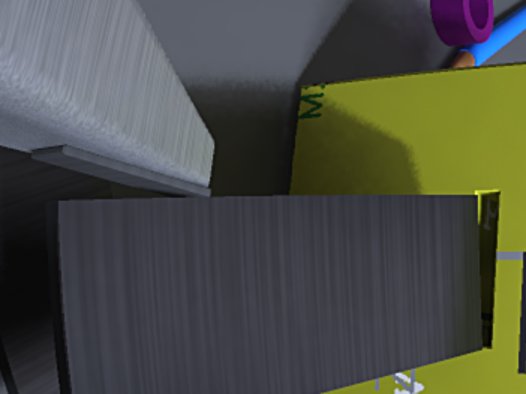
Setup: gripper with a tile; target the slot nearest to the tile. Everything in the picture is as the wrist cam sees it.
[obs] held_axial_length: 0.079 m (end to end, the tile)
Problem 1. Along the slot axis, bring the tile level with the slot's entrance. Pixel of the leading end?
[482, 275]
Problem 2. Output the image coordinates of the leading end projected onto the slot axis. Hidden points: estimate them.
[473, 265]
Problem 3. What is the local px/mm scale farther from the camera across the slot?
4.8
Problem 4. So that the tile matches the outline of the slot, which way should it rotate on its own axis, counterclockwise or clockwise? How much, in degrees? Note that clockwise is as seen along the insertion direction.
1° counterclockwise
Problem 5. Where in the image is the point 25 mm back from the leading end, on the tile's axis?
[378, 285]
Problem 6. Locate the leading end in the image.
[472, 272]
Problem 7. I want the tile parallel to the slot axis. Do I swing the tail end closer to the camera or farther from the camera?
Closer
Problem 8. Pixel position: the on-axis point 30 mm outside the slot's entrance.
[406, 245]
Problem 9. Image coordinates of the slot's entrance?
[483, 268]
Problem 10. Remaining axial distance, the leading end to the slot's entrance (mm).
4.5 mm
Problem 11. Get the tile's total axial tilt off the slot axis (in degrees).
17
